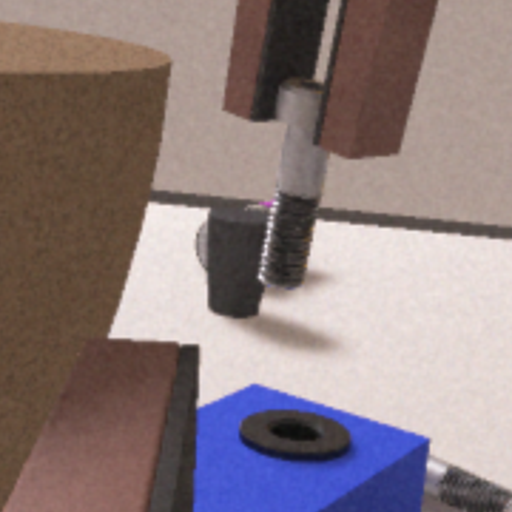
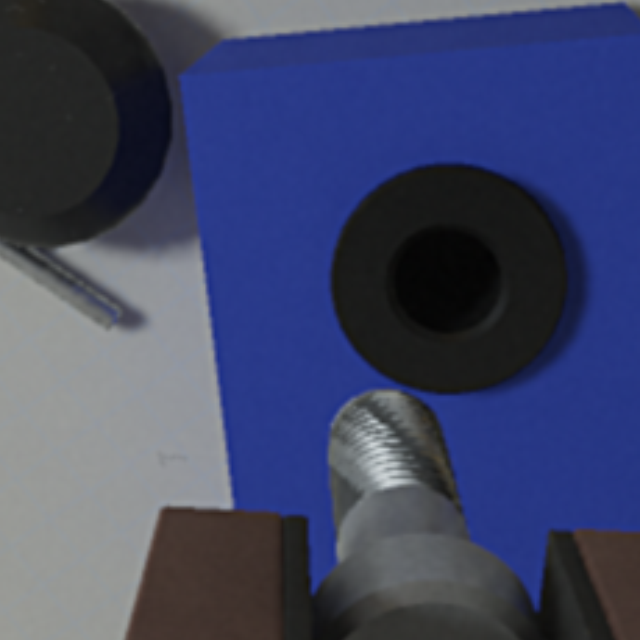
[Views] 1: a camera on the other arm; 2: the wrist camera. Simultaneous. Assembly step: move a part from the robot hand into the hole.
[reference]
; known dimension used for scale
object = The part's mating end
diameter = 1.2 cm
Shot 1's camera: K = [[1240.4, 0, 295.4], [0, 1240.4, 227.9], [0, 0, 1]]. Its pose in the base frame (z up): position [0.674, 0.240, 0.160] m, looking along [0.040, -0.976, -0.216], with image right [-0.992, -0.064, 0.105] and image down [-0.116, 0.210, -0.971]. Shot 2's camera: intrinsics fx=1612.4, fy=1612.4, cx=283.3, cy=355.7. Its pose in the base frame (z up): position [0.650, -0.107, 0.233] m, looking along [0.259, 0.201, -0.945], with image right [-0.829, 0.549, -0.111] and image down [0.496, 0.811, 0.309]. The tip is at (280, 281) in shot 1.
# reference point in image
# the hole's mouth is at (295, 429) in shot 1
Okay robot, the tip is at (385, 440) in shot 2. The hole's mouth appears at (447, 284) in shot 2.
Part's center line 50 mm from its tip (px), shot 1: (318, 88)

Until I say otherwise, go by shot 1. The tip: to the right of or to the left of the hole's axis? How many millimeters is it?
Left, 8 mm

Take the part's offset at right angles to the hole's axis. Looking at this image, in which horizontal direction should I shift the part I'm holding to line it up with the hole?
To the right.
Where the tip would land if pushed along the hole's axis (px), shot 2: (401, 327)
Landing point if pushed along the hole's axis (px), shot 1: (265, 428)
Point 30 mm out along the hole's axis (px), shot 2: (443, 359)

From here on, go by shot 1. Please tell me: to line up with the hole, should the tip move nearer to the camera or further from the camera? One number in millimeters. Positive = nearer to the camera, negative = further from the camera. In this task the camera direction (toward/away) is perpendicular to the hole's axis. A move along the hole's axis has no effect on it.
-1
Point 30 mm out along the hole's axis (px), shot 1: (308, 319)

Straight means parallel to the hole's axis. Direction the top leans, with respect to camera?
Toward the camera.

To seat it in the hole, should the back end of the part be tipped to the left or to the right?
left

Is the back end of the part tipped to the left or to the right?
right
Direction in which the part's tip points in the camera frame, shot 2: [0.00, -0.33, 0.95]
